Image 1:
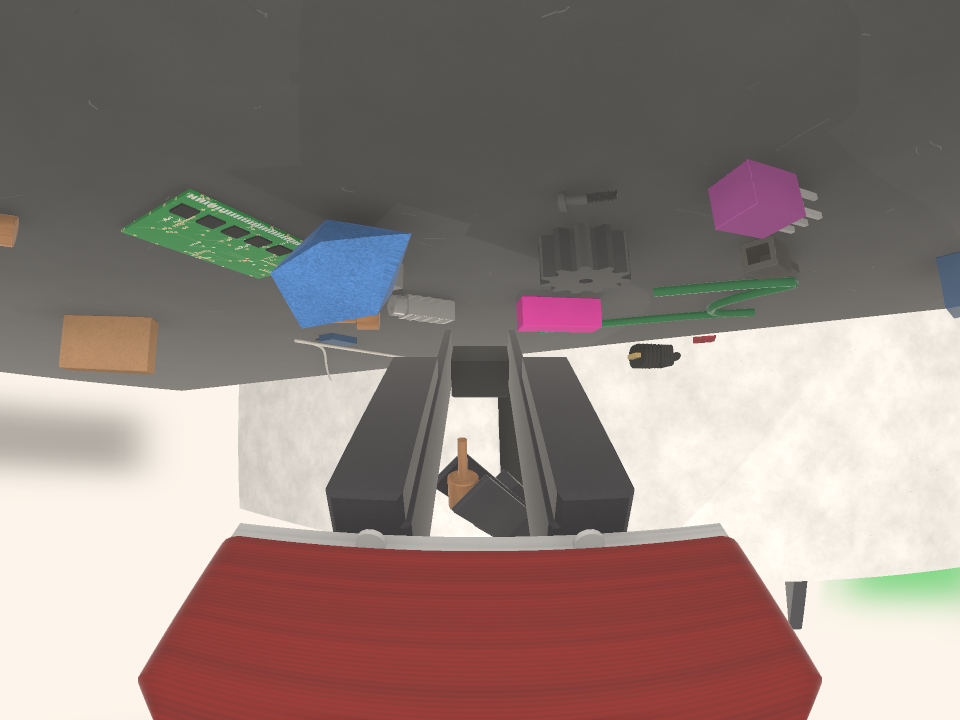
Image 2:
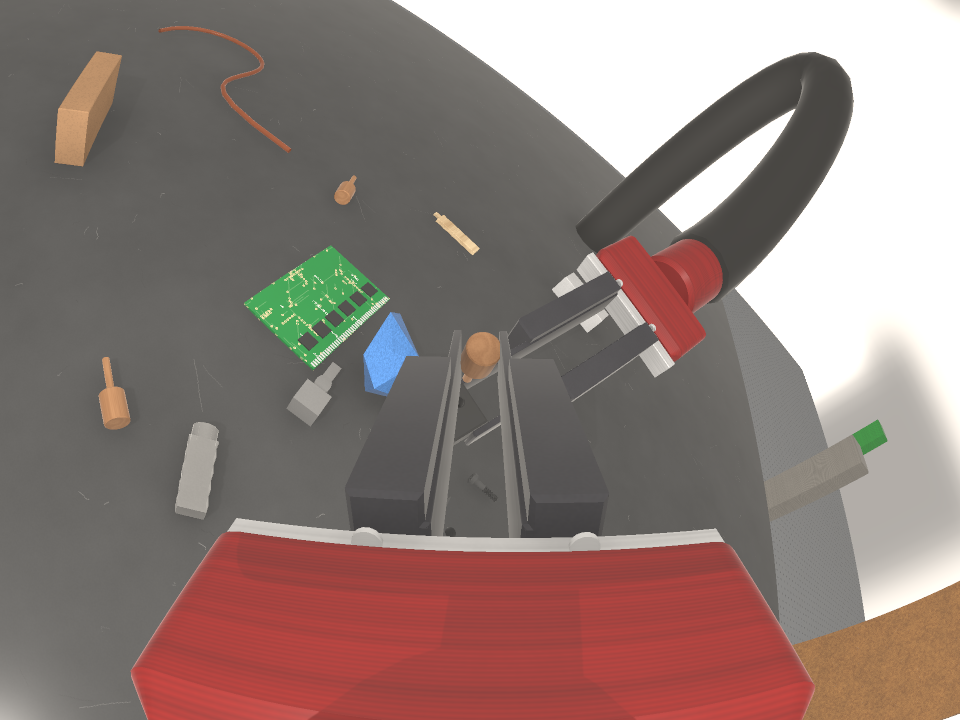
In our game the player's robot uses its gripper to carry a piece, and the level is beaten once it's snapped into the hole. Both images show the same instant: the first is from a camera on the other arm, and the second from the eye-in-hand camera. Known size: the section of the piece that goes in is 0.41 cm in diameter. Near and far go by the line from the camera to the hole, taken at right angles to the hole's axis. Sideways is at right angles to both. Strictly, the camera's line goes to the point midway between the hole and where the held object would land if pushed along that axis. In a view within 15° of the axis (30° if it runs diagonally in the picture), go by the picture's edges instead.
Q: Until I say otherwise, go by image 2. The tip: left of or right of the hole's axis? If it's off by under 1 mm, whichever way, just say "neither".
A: Left

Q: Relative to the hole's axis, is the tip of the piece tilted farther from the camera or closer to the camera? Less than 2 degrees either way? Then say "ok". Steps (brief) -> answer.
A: If it were straight, the piece would be seen about 22° from end-on
It's seen about 21° from end-on
Its rear end leans 22 - 21 = 1° closer to the camera, so its tip points farther from the camera
Answer: ok

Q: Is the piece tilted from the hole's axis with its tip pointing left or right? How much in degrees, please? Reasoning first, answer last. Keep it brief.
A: Tip at [467, 378]
30 mm back along its center line: [481, 353]
If it were straight, that would be at [482, 352]
The difference has a component of 0.3 px left
At about 2.62 px/mm, that's 0.3 / 2.62 = 0.1 mm
Its rear end leans asin(0.1 / 30) = 0° that way
Answer: 0 degrees

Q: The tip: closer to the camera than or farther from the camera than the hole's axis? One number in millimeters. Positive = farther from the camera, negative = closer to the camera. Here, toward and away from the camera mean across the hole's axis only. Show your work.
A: Image 2: tip at [467, 378], hole at [458, 401]
Image 1: tip at [462, 439], hole at [470, 391]
Let g be the gap along the axis, d the offset away from image 2's camera, and s the offset to the right in image 2
s ≈ -2.3 mm
In image 2 it looks 10.7 mm out along the axis: 0.33 g + 0.94 d + 0.01 s = 10.7
In image 1 it looks 20.7 mm out along the axis: 0.92 g + 0.34 d + 0.18 s = 20.7
Solving: g = 21.5 mm, d = 3.9 mm
Answer: 3.9

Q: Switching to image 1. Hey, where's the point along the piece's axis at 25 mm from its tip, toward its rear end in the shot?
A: [463, 487]

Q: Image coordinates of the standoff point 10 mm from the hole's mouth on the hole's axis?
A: [470, 413]

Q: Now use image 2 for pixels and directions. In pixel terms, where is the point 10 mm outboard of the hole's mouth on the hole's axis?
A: [462, 395]

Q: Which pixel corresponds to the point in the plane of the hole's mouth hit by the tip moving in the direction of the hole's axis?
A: [458, 392]

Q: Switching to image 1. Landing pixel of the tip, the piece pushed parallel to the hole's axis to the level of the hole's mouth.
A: [461, 393]

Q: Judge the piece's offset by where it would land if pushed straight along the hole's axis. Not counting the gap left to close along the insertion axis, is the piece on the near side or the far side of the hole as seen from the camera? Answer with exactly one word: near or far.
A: near

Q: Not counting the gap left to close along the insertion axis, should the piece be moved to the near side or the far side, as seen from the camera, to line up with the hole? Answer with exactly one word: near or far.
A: far
